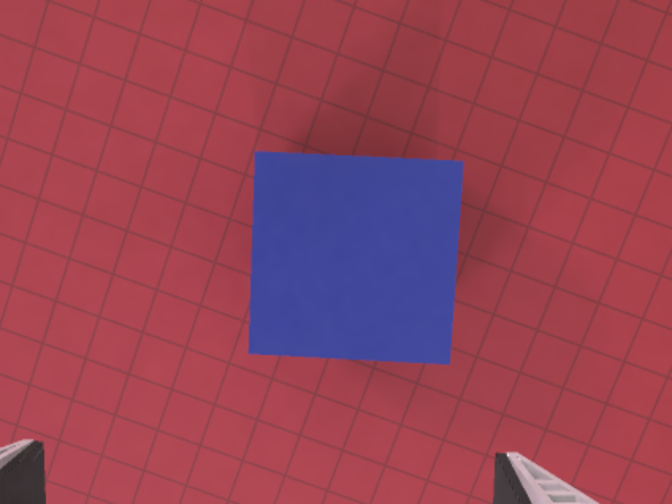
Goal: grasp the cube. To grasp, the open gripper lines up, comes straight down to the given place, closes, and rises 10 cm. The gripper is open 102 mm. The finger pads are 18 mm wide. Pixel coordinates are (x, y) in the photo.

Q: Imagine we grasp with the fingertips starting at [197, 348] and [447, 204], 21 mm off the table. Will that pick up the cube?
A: No.
